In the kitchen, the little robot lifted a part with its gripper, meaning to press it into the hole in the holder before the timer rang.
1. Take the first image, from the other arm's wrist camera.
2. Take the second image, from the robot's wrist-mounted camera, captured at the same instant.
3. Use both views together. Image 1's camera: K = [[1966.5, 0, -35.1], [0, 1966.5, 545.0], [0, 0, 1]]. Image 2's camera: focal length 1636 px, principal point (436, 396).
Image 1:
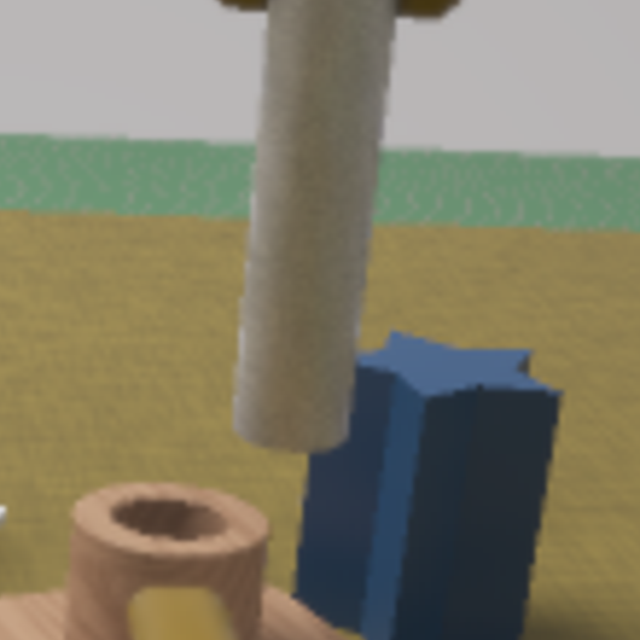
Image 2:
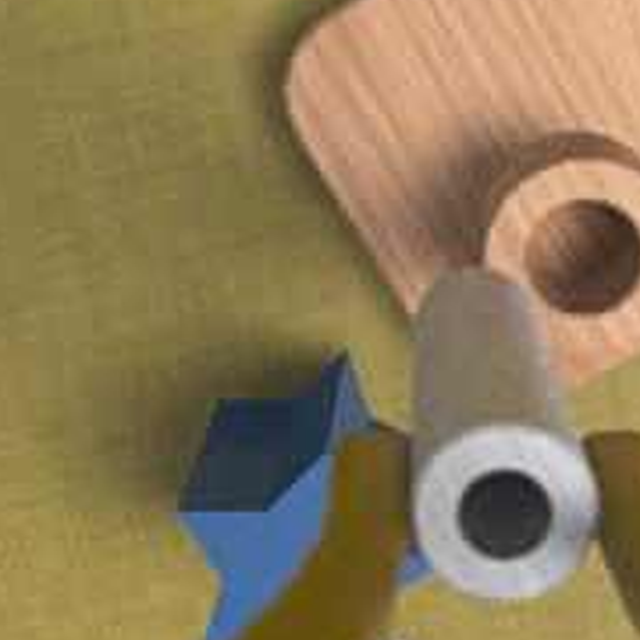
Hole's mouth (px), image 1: (171, 516)
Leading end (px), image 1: (289, 428)
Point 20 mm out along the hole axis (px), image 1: (184, 374)
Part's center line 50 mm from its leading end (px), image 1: (327, 57)
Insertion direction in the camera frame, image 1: [-0.05, 0.93, 0.38]
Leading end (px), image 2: (475, 327)
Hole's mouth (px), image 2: (584, 259)
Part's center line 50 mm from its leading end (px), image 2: (492, 433)
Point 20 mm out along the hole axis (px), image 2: (597, 303)
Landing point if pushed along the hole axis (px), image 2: (474, 299)
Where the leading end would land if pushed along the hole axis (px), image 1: (279, 512)

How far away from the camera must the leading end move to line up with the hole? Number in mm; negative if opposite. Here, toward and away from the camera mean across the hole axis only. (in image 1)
-6

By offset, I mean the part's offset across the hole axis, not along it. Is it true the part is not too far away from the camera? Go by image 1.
No

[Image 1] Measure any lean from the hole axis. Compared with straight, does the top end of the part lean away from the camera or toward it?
toward

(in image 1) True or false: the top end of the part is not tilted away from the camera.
True
